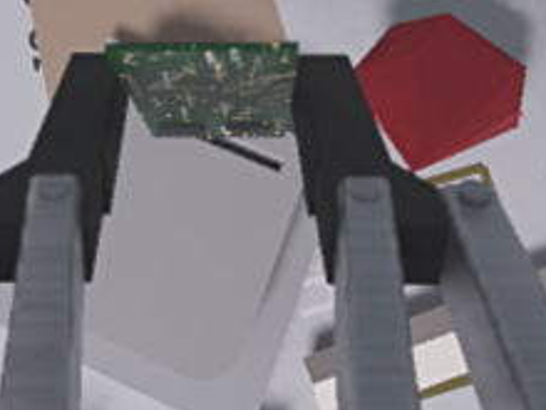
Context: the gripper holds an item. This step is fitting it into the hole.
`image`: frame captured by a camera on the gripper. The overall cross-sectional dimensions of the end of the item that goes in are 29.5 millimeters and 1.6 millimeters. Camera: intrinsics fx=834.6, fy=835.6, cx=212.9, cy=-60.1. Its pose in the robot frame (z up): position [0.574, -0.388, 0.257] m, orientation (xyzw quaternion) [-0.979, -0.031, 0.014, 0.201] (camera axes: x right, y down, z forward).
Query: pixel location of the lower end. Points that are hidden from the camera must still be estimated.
(219, 134)

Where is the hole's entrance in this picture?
(227, 143)

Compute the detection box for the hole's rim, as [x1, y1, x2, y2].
[173, 117, 282, 170]

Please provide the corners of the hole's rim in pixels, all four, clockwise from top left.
(177, 117), (282, 161), (279, 170), (173, 126)

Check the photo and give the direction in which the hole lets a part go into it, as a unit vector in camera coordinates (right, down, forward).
[0.02, 0.39, 0.92]

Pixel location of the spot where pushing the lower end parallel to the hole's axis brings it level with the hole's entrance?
(220, 159)

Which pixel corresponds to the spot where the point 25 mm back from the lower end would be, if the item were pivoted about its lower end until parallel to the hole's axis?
(217, 111)

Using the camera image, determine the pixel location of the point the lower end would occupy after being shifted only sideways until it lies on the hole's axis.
(227, 115)

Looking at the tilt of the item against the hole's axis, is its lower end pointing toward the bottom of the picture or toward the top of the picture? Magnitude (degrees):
Down, 1°

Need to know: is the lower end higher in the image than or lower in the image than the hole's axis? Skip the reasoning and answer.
Lower

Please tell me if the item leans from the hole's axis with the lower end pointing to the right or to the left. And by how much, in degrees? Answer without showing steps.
Right, 2°

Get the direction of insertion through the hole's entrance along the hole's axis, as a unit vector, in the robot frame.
[0.00, 0.00, -1.00]

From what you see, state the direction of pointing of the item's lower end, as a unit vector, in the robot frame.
[0.03, -0.01, -1.00]

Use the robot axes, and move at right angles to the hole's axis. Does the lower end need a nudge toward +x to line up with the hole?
Yes

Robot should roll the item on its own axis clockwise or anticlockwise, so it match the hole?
clockwise

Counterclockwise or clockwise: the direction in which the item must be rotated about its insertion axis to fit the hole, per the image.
clockwise

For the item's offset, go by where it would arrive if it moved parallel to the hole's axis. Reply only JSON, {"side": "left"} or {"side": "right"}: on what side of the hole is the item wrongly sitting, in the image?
{"side": "left"}

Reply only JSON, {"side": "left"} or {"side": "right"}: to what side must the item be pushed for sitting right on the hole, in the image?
{"side": "right"}
